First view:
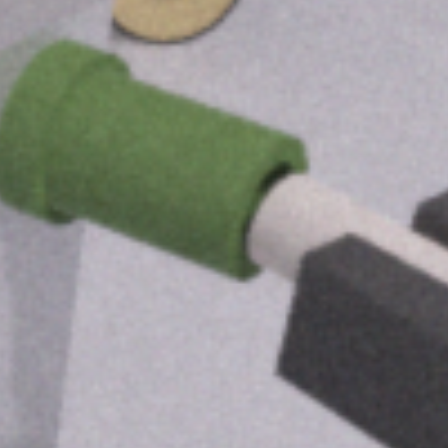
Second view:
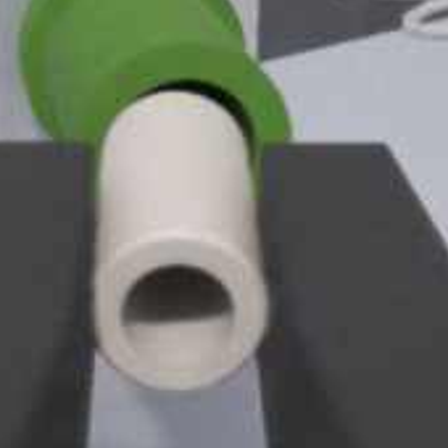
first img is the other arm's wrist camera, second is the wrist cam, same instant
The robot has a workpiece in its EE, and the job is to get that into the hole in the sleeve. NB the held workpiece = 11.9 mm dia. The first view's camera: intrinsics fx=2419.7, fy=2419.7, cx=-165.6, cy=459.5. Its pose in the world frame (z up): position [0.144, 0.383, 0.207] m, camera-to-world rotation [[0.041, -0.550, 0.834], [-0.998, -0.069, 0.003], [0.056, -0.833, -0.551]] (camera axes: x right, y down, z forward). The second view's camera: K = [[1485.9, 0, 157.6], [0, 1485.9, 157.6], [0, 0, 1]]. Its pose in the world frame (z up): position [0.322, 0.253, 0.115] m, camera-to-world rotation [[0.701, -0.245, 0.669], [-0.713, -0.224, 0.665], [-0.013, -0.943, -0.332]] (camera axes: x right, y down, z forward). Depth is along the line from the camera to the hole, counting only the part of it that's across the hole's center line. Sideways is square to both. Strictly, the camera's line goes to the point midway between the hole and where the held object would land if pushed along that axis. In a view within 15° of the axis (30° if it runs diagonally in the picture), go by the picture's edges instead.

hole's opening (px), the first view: (268,209)
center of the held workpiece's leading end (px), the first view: (281,219)
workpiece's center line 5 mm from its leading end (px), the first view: (313,237)
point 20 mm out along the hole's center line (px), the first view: (417,265)
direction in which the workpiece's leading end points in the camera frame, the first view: [-0.67, -0.48, 0.57]
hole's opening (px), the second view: (184,150)
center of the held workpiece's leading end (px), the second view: (174,160)
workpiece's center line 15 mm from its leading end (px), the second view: (176,238)
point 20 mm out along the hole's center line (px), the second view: (235,240)
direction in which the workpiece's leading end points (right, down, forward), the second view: [0.00, -0.37, 0.93]
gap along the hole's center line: 2.5 mm
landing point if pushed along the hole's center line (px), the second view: (169,150)
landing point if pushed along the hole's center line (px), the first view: (263,213)
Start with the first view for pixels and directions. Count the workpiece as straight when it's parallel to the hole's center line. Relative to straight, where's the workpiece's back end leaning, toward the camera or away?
It's leaning toward the camera.
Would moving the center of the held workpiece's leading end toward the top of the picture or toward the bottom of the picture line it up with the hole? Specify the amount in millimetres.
0.6 mm up
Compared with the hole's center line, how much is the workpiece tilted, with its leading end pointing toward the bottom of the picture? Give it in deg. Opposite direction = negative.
-7
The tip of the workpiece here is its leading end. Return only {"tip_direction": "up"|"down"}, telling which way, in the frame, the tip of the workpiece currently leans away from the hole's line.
{"tip_direction": "up"}
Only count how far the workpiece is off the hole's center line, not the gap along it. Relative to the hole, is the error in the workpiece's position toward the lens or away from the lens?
Toward the lens
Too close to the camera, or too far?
Too close.
